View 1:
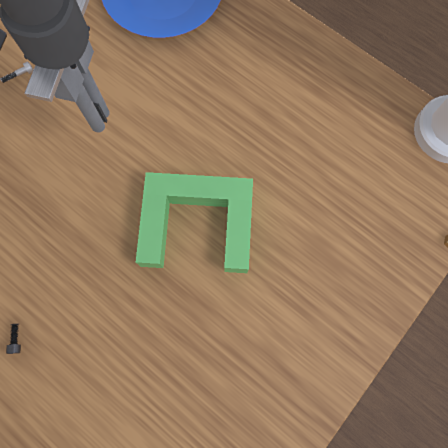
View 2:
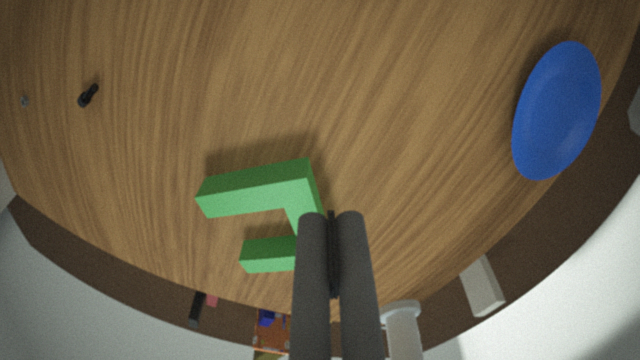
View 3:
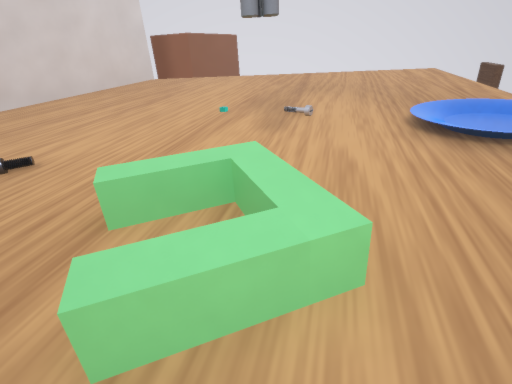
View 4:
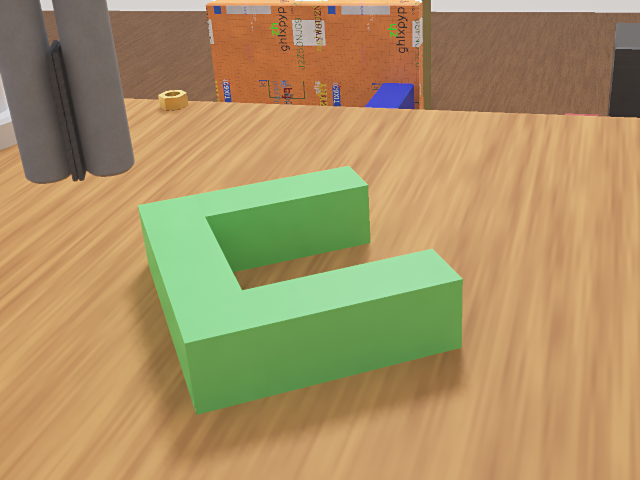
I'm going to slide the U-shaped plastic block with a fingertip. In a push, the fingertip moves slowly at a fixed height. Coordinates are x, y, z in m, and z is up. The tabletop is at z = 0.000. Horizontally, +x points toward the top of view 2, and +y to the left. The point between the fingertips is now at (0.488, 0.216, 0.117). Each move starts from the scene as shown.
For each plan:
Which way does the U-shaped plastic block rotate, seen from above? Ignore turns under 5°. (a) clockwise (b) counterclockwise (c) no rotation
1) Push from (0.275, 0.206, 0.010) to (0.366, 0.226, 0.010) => b
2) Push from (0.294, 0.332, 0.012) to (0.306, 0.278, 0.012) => b
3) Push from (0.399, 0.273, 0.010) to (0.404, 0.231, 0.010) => a
